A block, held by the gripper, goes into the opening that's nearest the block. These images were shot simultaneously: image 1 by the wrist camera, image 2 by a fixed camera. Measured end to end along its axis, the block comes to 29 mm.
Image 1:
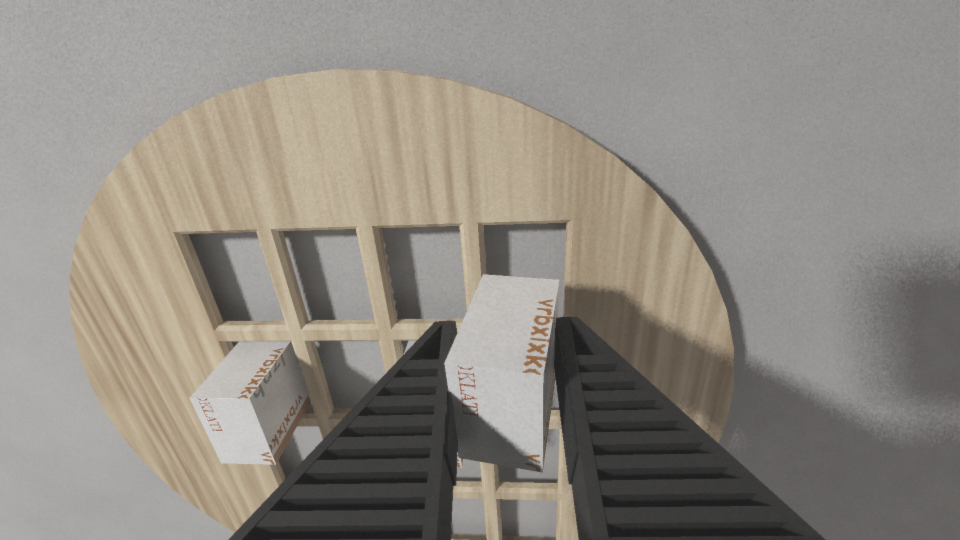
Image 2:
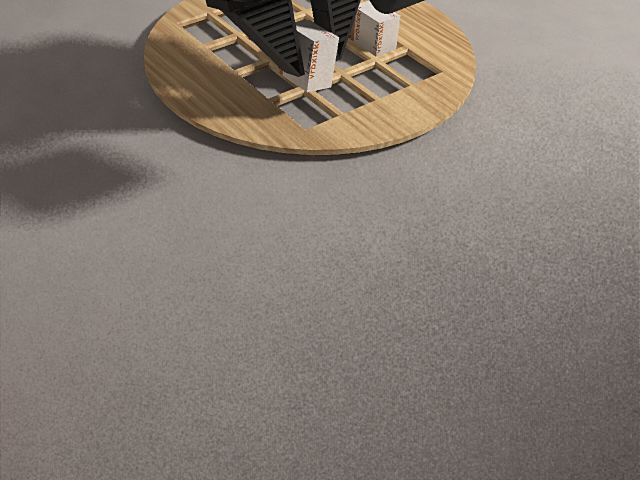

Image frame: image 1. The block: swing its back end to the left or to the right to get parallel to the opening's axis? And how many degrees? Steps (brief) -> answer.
Leading end at (521, 323)
20 mm back along its center line: (505, 385)
If it were straight, that would be at (523, 382)
The difference has a component of 17.8 px to the left
At about 5.1 px/mm, that's 17.8 / 5.1 = 3.5 mm
Its back end leans asin(3.5 / 20) = 10° that way, so its leading end points to the right
Final answer: right, 10°

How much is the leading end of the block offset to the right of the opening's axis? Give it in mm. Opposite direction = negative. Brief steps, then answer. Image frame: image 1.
Leading end at (521, 323), opening at (525, 278)
Gap along the axis ≈ 17.0 mm
Pushed straight in, it lands at (520, 286)
Its miss has a component of 5.1 px to the left
Scale that way ≈ 3.77 px/mm
Offset = 5.1 / 3.77 = 1.4 mm
Final answer: -1.4

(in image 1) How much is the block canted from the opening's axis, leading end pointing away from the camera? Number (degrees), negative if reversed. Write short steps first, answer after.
Leading end at (521, 323)
20 mm back along its center line: (505, 385)
If it were straight, that would be at (523, 382)
The difference has a component of 4.5 px further from the camera
At about 3.88 px/mm, that's 4.5 / 3.88 = 1.2 mm
Its back end leans asin(1.2 / 20) = 3° that way, so its leading end points nearer to the camera
Final answer: -3

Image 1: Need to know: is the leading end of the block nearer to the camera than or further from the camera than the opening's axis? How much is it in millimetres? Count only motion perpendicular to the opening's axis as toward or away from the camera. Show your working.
Image 1: leading end at (521, 323), opening at (525, 278)
Image 2: leading end at (304, 80), opening at (304, 108)
Let g be the gap along the axis, d the offset away from image 1's camera, and s the offset to the right in image 1
s ≈ -1.4 mm
In image 1 it looks 10.5 mm out along the axis: 0.49 g + 0.87 d + 0.01 s = 10.5
In image 2 it looks 15.6 mm out along the axis: 0.82 g + 0.45 d - 0.36 s = 15.6
Solving: g = 17.0 mm, d = 2.5 mm
Final answer: further, 2.5 mm
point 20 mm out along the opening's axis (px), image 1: (527, 321)
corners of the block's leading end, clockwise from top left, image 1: (483, 274), (559, 279), (556, 367), (489, 359)
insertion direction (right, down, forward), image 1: [0.07, -0.47, 0.88]
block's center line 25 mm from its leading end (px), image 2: (310, 37)
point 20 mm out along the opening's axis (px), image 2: (305, 78)
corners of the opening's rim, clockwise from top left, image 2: (274, 102), (304, 90), (335, 115), (305, 128)
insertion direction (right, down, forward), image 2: [-0.04, 0.71, 0.70]
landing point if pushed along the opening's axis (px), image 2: (304, 105)

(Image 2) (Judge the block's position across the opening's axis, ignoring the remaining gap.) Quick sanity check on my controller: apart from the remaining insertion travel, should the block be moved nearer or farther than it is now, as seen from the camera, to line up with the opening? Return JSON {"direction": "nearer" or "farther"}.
{"direction": "nearer"}

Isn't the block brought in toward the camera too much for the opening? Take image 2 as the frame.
No
